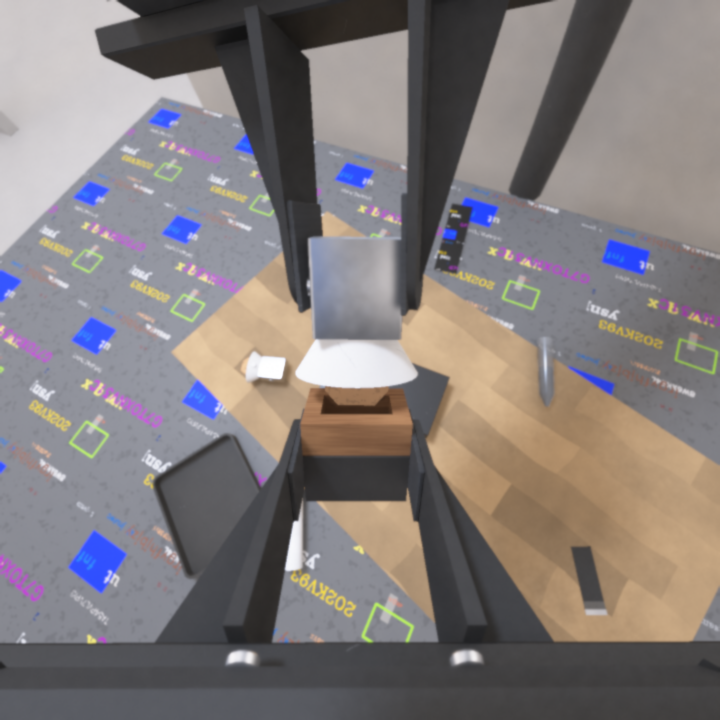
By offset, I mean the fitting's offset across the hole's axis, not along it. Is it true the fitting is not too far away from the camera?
No
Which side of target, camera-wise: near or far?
Far.
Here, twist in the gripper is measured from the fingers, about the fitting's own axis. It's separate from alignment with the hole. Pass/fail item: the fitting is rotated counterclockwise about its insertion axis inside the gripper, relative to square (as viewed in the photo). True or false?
True
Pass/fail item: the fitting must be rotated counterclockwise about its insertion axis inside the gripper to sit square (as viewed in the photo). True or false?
False
